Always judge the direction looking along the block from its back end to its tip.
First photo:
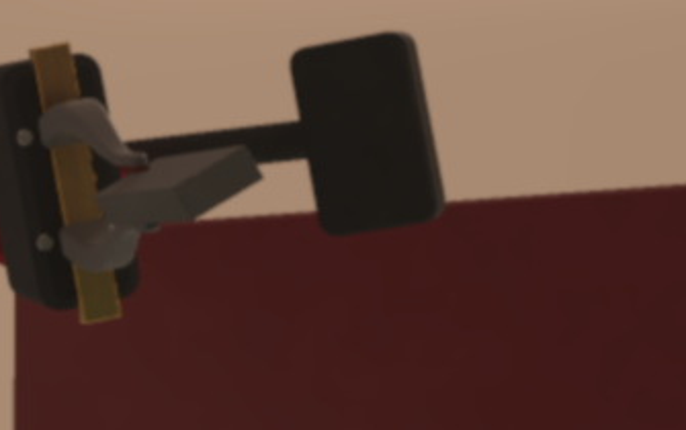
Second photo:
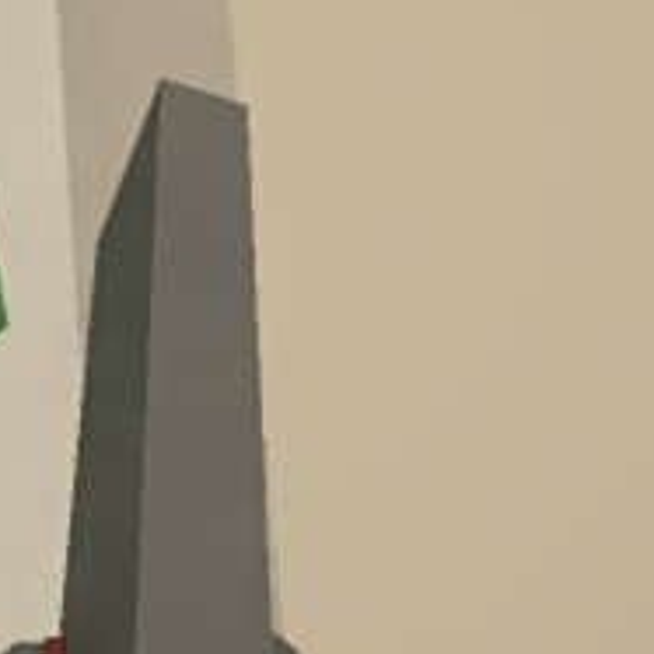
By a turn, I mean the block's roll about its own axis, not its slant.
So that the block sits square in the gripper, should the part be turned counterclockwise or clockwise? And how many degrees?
Counterclockwise, 19°
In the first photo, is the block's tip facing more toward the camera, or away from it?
Toward
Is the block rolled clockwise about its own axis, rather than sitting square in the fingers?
Yes
